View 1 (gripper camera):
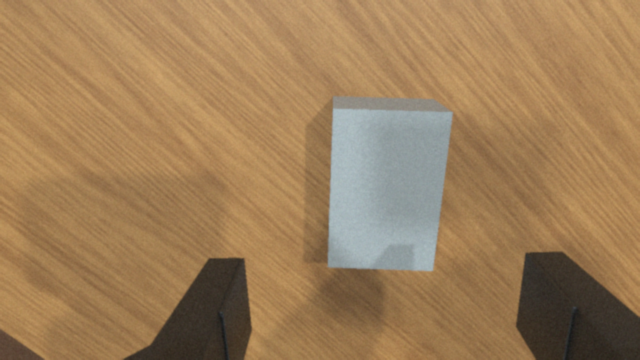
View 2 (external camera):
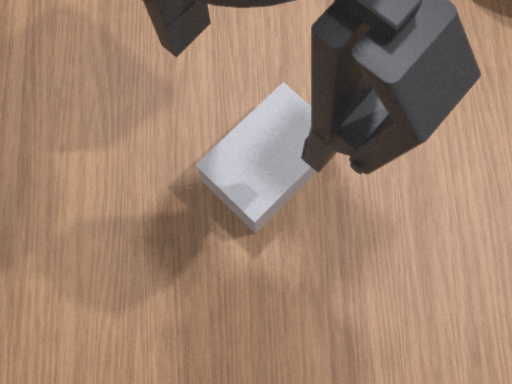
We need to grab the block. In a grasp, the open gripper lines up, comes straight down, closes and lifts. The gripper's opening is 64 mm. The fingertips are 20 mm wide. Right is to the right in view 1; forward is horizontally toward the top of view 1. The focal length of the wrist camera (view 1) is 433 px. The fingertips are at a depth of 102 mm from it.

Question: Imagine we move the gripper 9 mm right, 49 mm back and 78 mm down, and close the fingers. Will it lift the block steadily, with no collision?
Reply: No

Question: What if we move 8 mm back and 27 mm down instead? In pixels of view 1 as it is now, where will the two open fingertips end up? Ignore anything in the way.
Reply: (266, 264) and (479, 261)

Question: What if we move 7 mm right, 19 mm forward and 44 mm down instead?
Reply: (291, 163) and (494, 158)

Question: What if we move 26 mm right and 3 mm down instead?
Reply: (355, 288) and (622, 284)

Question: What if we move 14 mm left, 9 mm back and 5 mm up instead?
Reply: (187, 340) and (461, 337)
